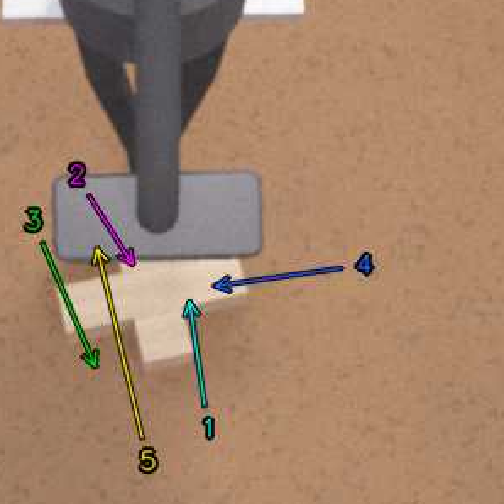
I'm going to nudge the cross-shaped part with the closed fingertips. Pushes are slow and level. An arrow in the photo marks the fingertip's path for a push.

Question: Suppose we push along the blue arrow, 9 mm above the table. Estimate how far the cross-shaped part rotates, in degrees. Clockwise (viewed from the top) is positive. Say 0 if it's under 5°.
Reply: 0
